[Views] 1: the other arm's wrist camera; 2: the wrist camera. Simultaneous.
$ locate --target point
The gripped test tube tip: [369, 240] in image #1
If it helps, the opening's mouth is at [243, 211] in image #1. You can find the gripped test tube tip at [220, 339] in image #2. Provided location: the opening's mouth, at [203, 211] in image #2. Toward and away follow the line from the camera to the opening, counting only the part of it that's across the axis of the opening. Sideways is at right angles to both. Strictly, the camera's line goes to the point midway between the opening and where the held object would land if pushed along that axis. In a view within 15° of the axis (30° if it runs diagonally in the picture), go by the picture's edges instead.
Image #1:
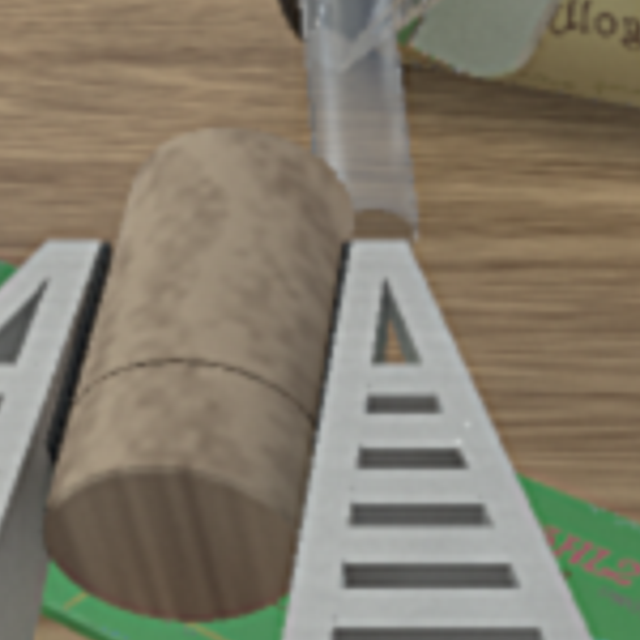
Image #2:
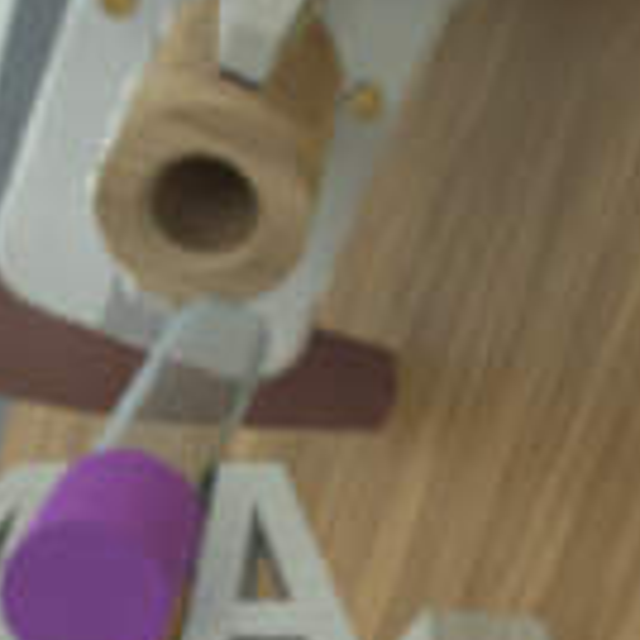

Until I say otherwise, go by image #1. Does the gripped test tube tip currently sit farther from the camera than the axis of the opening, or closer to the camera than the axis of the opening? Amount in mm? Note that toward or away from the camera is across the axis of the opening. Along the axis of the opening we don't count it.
farther, 3.1 mm
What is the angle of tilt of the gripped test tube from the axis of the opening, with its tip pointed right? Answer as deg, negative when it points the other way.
9
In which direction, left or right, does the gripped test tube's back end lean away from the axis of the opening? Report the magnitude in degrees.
left, 9°
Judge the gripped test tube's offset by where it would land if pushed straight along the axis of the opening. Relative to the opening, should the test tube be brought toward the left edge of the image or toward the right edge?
It should be brought toward the left edge.
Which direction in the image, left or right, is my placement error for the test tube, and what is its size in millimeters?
Right, 11.2 mm
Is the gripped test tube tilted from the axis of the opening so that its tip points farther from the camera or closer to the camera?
farther
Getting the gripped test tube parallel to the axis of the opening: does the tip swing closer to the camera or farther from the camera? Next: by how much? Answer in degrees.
closer, 3°
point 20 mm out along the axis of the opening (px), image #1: [272, 66]
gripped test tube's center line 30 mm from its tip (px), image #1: [348, 18]
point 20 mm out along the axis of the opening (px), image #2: [168, 311]
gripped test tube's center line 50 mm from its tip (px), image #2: [104, 561]
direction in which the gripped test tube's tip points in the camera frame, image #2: [-0.01, -0.36, 0.93]
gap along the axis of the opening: 2.1 mm
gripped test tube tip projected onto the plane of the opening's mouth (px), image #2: [223, 328]
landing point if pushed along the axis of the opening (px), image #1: [367, 256]
